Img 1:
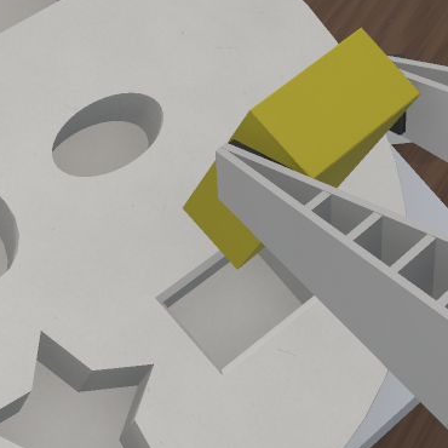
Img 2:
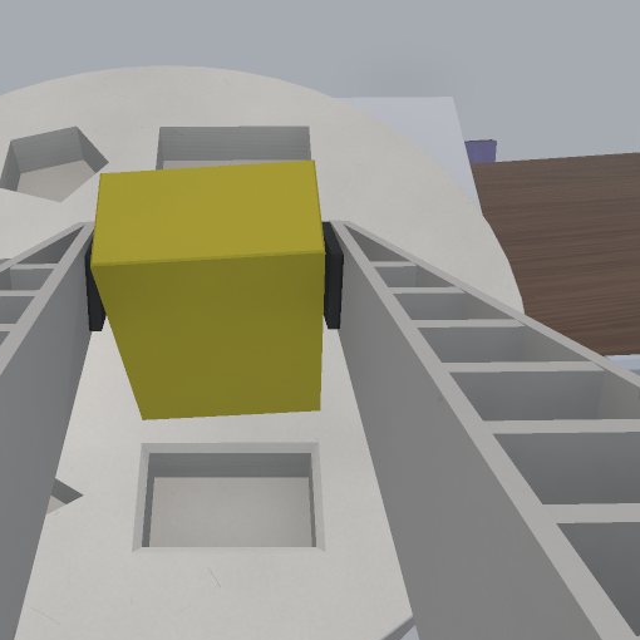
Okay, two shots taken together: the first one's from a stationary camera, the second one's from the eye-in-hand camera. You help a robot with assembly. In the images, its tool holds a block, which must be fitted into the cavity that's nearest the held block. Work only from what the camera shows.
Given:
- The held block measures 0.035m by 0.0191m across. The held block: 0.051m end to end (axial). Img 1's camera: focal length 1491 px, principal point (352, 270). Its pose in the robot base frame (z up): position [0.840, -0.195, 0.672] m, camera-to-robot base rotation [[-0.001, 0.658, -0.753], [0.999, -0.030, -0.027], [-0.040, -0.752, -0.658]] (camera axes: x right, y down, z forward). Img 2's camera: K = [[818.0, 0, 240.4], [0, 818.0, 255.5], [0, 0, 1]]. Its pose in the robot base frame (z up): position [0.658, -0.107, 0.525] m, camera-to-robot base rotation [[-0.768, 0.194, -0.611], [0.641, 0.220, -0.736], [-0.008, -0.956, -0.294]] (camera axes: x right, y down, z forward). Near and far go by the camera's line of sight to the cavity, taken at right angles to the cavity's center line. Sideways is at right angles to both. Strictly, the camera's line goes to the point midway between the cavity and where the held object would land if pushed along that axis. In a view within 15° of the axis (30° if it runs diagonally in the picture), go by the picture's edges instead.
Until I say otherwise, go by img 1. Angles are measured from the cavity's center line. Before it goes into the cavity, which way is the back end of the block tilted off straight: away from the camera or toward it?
The back end is tilted 3° toward the camera.
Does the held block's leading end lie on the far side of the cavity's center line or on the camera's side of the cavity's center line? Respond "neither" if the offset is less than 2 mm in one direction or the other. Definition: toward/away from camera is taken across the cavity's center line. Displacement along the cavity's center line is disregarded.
Far side
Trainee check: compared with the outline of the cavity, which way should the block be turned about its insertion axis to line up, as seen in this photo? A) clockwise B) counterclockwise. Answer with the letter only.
A
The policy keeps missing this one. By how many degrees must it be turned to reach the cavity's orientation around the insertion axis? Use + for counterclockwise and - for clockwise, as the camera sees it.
-2°
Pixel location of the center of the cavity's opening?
(247, 292)
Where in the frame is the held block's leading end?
(260, 198)
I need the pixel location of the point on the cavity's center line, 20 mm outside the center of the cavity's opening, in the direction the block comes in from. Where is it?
(273, 259)
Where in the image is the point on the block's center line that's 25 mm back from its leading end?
(296, 153)
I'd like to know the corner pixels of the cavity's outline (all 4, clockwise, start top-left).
(164, 299), (269, 221), (325, 285), (223, 367)
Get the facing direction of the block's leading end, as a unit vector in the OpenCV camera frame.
[-0.37, 0.36, 0.86]
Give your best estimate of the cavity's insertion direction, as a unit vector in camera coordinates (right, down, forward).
[-0.38, 0.41, 0.83]
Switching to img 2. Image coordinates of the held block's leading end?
(230, 373)
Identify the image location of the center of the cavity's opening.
(229, 495)
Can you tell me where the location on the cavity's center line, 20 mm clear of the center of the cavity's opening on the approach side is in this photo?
(227, 454)
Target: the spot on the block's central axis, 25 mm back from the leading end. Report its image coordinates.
(220, 304)
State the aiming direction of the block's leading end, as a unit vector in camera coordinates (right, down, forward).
[0.06, 0.61, 0.79]
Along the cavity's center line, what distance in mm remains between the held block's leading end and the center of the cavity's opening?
32 mm
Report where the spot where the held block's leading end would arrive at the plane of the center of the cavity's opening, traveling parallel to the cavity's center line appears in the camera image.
(233, 447)
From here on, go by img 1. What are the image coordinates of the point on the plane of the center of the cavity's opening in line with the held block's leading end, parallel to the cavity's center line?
(219, 255)
